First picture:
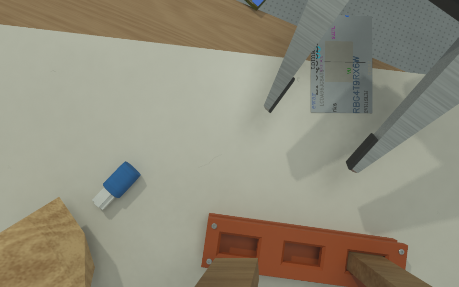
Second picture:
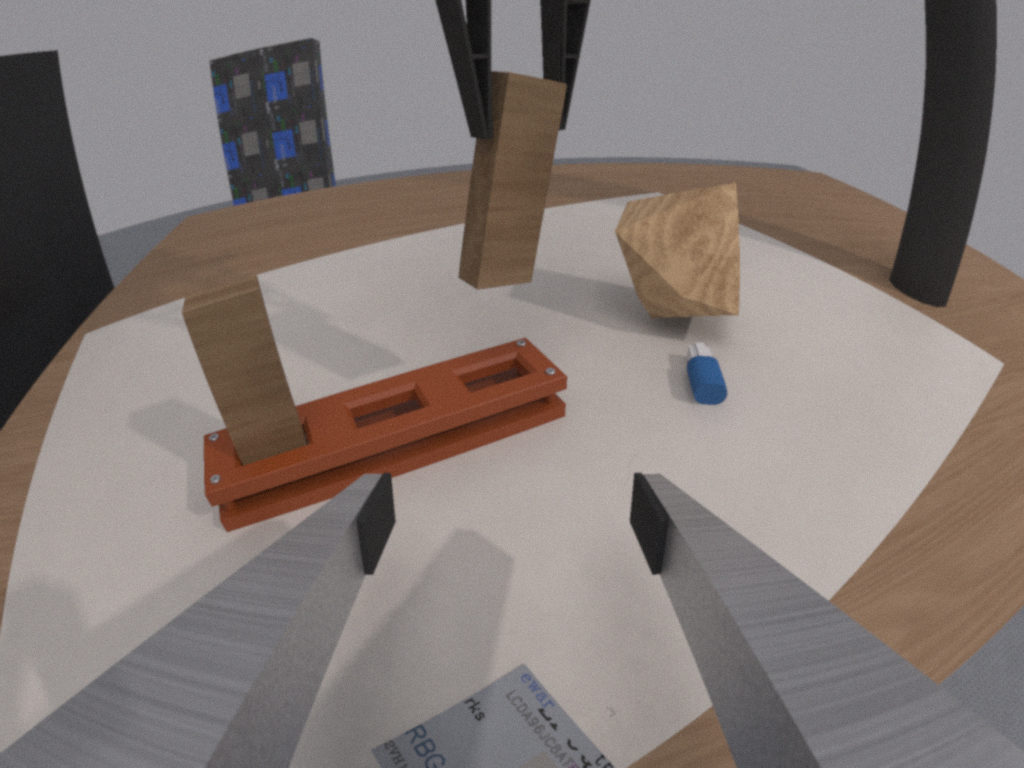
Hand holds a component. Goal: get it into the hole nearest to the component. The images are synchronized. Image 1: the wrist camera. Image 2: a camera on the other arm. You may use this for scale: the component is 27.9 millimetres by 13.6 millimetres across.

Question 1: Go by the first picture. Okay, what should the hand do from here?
Tilt the component's tail end 10° to the right and 4° further from the camera, pivoting on its tip. Turn it 11° clockwise, as seen from its tail end. Move the component 4.3 mm to the right and 1.4 mm nearer to the camera. Then push it straight in.
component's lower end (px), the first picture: (236, 268)
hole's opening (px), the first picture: (238, 246)
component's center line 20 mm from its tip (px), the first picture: (232, 278)
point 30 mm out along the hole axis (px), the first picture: (241, 258)
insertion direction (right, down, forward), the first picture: [-0.03, 0.04, 1.00]
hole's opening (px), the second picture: (494, 371)
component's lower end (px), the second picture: (495, 280)
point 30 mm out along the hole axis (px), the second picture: (491, 311)
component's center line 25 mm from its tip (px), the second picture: (504, 222)
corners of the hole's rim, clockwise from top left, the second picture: (457, 371), (515, 354), (531, 370), (470, 389)
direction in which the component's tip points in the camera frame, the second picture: [-0.15, 0.85, 0.51]
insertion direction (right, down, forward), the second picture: [0.02, 0.81, 0.59]
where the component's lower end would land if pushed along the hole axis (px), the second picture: (498, 366)
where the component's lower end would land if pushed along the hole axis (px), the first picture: (233, 249)
